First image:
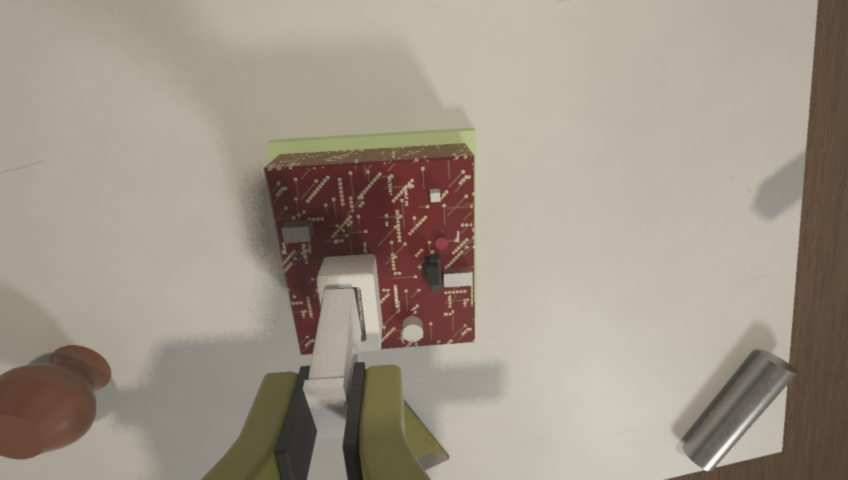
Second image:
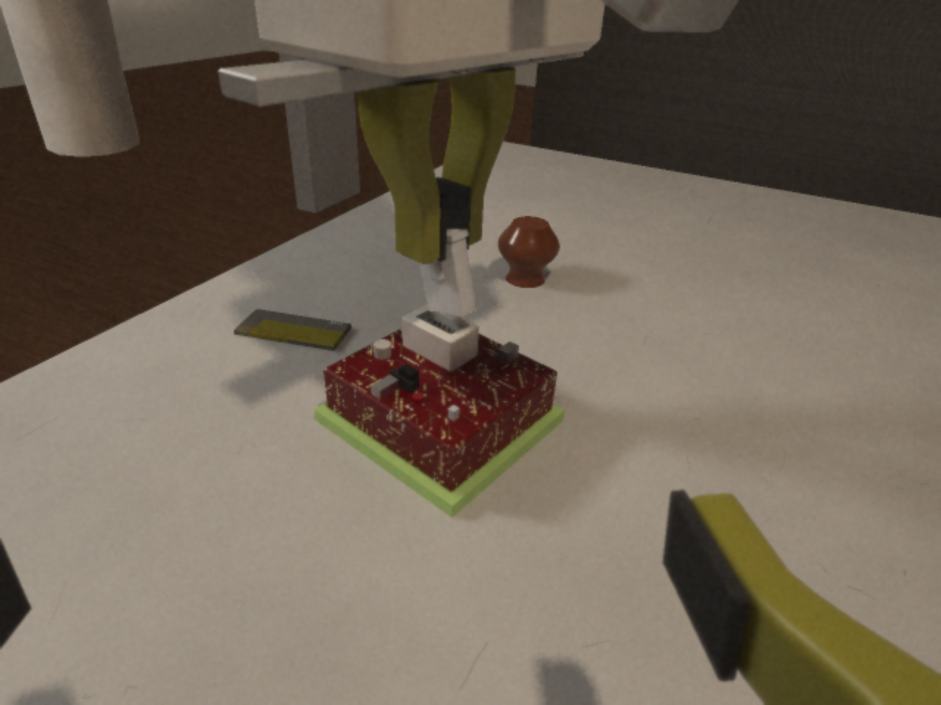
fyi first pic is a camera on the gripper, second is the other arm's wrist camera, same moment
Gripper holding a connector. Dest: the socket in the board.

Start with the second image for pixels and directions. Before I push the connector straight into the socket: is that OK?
No. Swing the connector's rear end 10° right and 10° closer to the camera, pivoting on its tip. Move the connector 4.3 mm left and 3.5 mm farther from the camera. Then guide it straight in.
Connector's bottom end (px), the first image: [343, 312]
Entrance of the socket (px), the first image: [349, 315]
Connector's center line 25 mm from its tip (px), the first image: [333, 396]
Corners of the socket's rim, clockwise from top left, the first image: [331, 288], [360, 286], [367, 341], [340, 343]
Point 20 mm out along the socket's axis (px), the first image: [341, 360]
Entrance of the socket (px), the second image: [440, 321]
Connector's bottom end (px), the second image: [451, 310]
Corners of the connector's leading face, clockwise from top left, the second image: [427, 310], [441, 304], [477, 310], [463, 317]
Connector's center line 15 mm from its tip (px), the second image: [445, 271]
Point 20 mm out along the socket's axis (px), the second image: [440, 273]
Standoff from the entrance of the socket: 6.9 mm
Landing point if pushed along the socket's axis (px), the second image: [451, 326]
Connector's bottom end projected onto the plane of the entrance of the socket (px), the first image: [346, 299]
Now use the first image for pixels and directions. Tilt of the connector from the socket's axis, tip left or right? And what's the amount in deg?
Left, 3°
